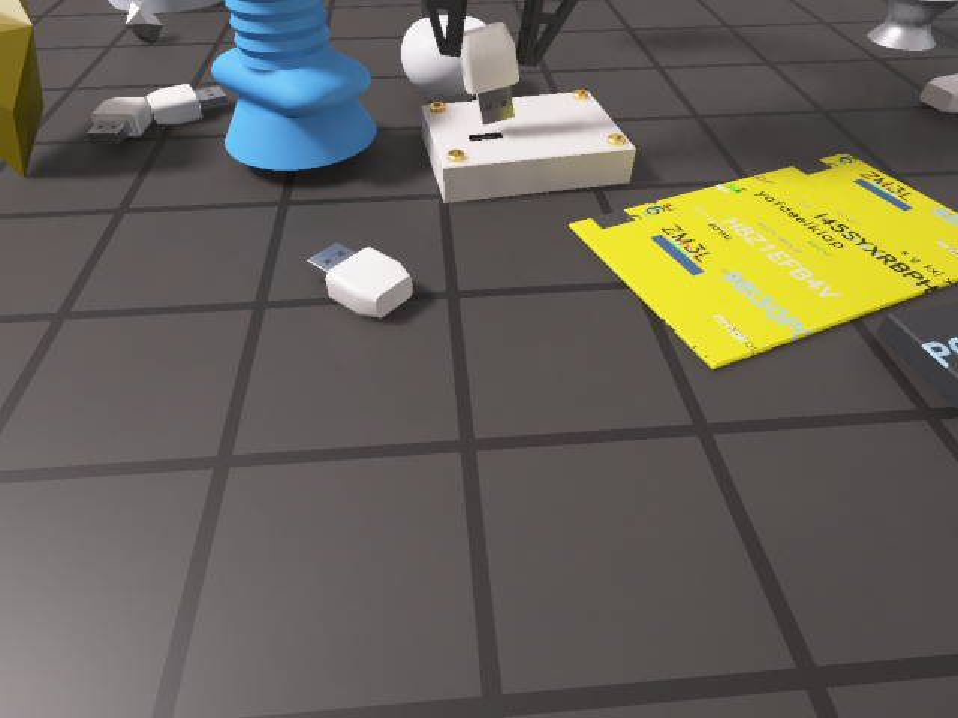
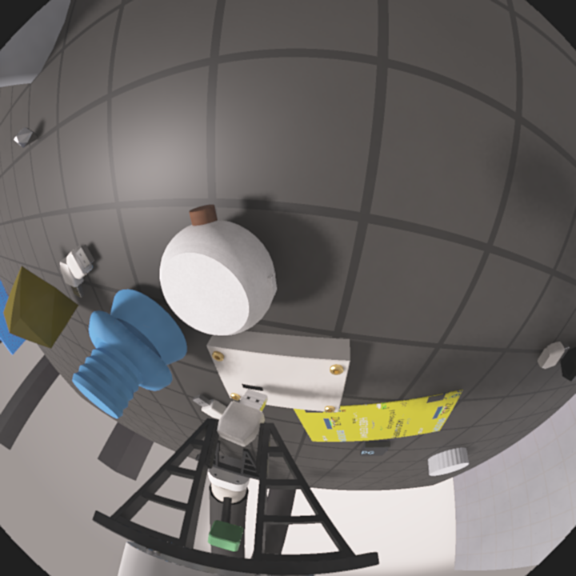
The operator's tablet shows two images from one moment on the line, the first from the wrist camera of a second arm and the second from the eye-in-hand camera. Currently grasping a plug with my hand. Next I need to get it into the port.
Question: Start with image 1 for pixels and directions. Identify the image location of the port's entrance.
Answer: (485, 136)
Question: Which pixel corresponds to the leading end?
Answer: (497, 119)
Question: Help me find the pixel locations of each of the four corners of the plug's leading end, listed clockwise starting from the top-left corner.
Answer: (480, 122), (512, 113), (515, 117), (483, 125)
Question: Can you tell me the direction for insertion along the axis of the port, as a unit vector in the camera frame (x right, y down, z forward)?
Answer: [0.00, 0.72, 0.70]
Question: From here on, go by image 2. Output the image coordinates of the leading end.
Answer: (258, 394)
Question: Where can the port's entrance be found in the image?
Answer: (252, 387)
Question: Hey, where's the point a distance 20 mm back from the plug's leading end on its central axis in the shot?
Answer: (241, 422)
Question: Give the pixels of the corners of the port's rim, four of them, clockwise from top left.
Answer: (241, 383), (262, 386), (263, 391), (243, 388)
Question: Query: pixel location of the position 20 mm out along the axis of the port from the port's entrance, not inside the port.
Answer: (242, 417)
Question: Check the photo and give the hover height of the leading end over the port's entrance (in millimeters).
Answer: 5.0
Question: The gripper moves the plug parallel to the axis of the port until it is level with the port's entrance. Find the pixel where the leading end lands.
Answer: (260, 386)
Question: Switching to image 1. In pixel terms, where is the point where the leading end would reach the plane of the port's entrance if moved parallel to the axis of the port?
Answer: (497, 132)
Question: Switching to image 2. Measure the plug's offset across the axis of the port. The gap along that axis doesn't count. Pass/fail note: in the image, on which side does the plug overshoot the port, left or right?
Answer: Right
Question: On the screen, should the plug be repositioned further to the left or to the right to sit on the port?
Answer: It should be repositioned further to the left.
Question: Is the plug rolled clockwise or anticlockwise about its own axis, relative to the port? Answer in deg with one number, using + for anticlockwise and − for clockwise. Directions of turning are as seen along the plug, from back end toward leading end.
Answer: 0
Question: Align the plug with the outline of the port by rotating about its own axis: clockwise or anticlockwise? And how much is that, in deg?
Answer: 0°
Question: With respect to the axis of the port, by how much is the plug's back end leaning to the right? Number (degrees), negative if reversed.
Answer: -11
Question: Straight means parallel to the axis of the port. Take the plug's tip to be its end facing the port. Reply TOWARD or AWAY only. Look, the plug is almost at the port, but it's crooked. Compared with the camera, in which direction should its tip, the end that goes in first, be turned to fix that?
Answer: TOWARD
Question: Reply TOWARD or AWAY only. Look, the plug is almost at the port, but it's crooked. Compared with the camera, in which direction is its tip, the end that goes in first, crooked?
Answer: AWAY
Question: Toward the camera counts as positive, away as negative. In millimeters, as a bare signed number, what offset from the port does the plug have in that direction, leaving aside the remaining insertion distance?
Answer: 3.6
